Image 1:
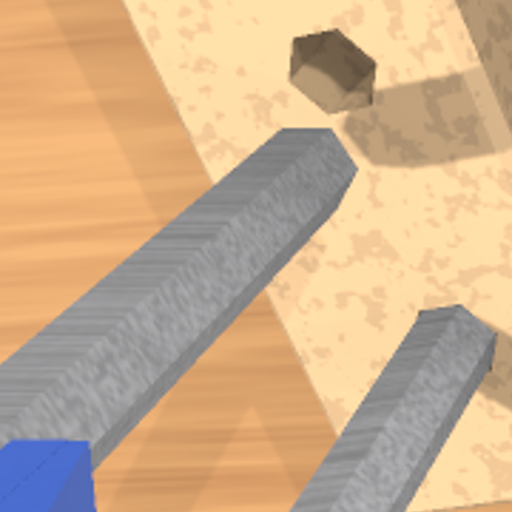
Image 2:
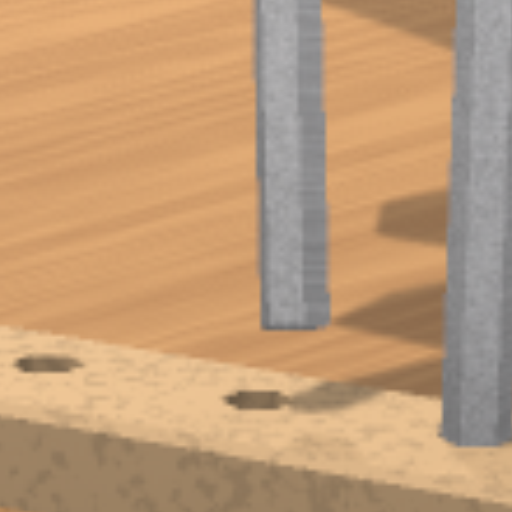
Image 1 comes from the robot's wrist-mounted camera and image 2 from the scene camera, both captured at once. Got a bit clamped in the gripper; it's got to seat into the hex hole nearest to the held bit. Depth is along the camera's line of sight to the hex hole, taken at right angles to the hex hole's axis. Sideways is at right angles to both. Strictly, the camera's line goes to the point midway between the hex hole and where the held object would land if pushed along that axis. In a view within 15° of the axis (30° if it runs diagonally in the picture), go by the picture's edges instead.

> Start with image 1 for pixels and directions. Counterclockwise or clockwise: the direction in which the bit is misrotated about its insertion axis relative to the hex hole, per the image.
clockwise
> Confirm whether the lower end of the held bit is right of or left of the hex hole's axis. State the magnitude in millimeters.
3.4 mm right
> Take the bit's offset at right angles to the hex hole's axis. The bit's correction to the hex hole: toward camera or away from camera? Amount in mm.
Toward camera, 2.0 mm.
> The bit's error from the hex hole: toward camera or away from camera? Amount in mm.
Away from camera, 2.0 mm.
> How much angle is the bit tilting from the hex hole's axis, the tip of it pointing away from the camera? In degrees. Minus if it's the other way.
18
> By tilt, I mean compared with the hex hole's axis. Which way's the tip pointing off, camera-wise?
Away from the camera.
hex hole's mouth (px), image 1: (332, 72)
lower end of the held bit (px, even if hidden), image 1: (311, 167)
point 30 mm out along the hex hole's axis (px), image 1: (140, 285)
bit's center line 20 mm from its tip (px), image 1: (226, 248)
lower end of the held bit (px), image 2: (295, 329)
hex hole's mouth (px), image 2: (258, 399)
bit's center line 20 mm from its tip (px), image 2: (290, 130)
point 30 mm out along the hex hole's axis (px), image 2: (267, 109)
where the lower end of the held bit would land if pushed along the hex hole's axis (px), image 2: (293, 405)
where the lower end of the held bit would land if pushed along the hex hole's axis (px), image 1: (353, 117)
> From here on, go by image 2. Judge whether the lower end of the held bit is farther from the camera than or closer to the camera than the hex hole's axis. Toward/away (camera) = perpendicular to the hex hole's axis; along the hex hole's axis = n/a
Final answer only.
closer
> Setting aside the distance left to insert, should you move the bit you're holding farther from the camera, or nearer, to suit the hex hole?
Farther
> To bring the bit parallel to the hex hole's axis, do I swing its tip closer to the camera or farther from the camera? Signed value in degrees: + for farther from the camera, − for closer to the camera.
18
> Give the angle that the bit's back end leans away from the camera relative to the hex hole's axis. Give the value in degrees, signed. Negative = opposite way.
18
